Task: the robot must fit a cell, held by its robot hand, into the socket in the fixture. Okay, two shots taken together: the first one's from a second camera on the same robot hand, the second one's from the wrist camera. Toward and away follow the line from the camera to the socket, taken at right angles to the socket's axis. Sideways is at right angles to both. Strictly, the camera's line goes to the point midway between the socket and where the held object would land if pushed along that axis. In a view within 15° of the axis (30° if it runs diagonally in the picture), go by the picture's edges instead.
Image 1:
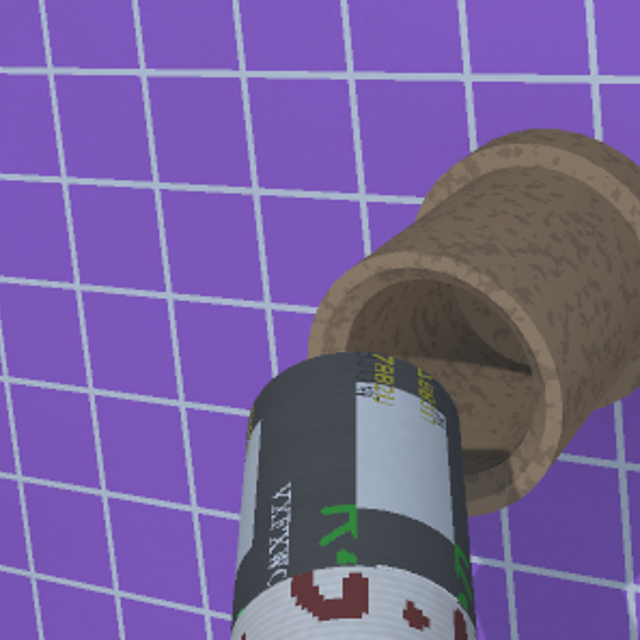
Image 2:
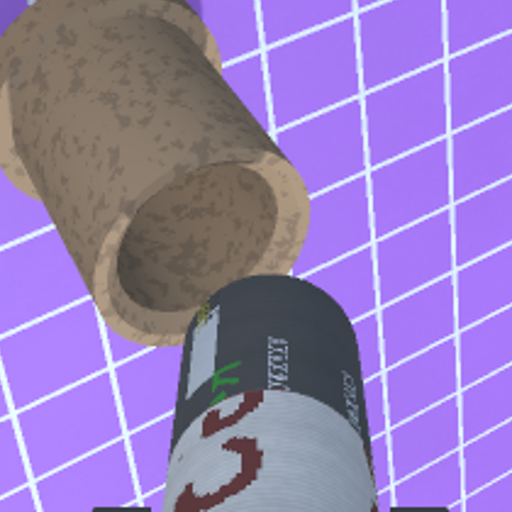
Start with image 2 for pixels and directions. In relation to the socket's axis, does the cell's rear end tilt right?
no
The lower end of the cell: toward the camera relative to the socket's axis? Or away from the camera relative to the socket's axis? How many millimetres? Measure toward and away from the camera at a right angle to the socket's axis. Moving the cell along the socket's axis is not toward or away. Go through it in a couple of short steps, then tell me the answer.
Image 2: tip at (270, 355), socket at (206, 249)
Image 1: tip at (353, 426), socket at (429, 385)
Let g be the gap along the axis, d the offset away from image 2's camera, and s the offset to the right in image 2
s ≈ -0.3 mm
In image 2 it looks 9.7 mm out along the axis: 0.74 g + 0.67 d = 9.7
In image 1 it looks 5.6 mm out along the axis: 0.57 g - 0.37 d + 0.73 s = 5.6
Solving: g = 11.4 mm, d = 1.9 mm
=> away, 1.9 mm
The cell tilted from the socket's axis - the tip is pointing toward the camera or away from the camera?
away
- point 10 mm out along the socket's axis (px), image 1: (369, 444)
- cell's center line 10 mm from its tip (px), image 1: (353, 546)
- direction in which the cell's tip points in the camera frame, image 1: [0.00, -0.50, 0.87]
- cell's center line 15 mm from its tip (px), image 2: (270, 468)
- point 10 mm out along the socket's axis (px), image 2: (257, 328)
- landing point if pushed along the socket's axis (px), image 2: (211, 264)
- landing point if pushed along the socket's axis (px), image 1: (424, 360)
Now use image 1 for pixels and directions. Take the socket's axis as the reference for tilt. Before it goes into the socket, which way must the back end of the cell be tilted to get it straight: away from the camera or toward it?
The back end must be tilted 3° away from the camera.
